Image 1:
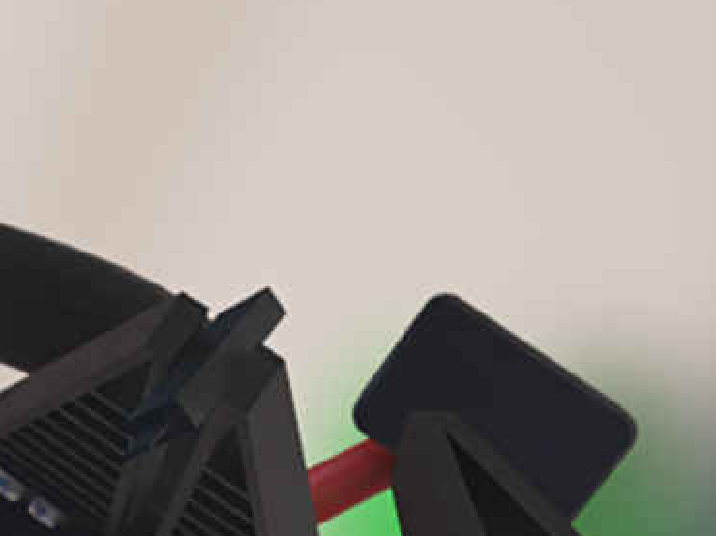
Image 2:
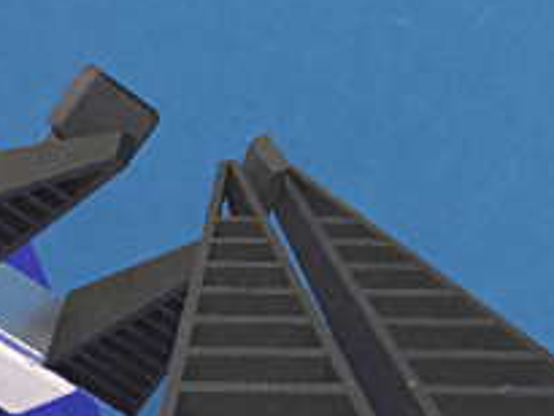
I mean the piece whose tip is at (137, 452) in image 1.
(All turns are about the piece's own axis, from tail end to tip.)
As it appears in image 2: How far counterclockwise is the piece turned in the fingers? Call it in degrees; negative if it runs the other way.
25
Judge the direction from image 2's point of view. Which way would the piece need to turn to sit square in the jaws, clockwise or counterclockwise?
Clockwise
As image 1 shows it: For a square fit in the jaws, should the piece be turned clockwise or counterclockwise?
Counterclockwise
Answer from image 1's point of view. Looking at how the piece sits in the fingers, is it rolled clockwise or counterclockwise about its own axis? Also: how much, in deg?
Clockwise, 25 degrees
